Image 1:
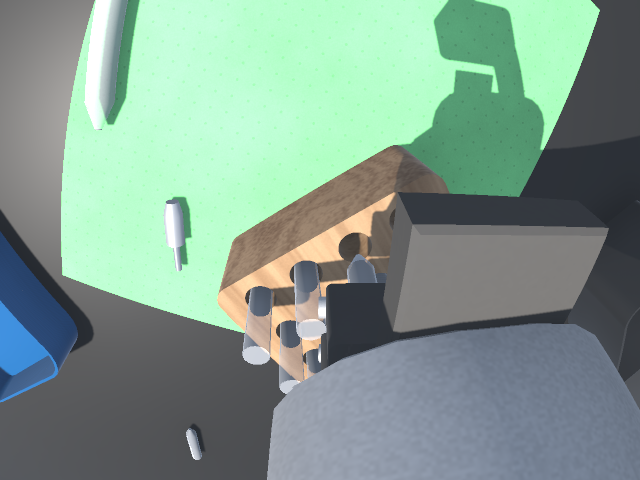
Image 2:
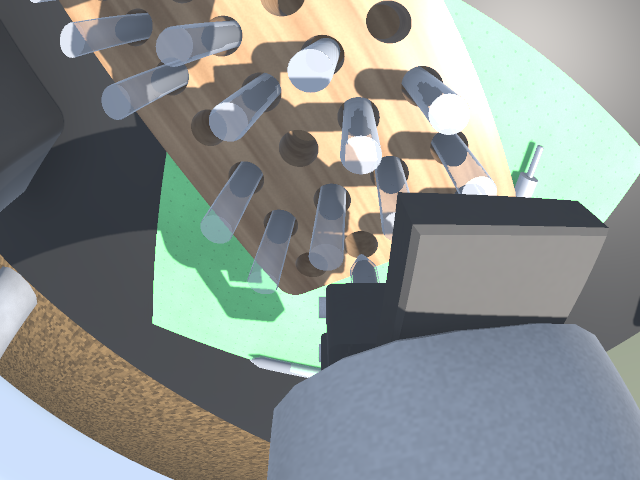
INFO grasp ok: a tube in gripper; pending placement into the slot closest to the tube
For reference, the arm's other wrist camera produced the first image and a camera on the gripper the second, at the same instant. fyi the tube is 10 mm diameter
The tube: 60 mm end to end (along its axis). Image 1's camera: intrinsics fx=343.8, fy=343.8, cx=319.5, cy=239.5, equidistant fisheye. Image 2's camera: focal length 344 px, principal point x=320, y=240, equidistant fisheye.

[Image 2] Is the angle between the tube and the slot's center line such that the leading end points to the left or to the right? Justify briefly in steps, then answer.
Leading end at x=361, y=256
10 mm back along its center line: x=363, y=273
If it were straight, that would be at x=361, y=274
The difference has a component of 2.5 px to the right
At about 2.78 px/mm, that's 2.5 / 2.78 = 0.9 mm
Its rear end leans asin(0.9 / 10) = 5° that way, so its leading end points to the left
=> left
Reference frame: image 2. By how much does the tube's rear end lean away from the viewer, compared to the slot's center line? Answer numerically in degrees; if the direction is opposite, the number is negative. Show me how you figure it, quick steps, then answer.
Leading end at x=361, y=256
10 mm back along its center line: x=363, y=273
If it were straight, that would be at x=361, y=274
The difference has a component of 1.3 px toward the viewer
At about 2.07 px/mm, that's 1.3 / 2.07 = 0.6 mm
Its rear end leans asin(0.6 / 10) = 3° that way, so its leading end points away from the viewer
=> -3
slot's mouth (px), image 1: x=355, y=247
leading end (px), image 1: x=358, y=256
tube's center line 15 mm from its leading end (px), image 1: x=362, y=281
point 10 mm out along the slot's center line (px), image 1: x=359, y=260
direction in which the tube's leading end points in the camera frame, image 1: [0.00, -0.54, 0.84]
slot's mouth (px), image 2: x=360, y=245
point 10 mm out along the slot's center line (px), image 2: x=361, y=261
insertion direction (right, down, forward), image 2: [0.08, -0.59, 0.80]
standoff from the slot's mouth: 7.3 mm
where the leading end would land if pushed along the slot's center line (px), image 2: x=360, y=245
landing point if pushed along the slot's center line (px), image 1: x=355, y=247
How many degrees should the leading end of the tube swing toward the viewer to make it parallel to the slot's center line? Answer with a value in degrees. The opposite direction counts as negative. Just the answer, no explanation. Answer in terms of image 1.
-2
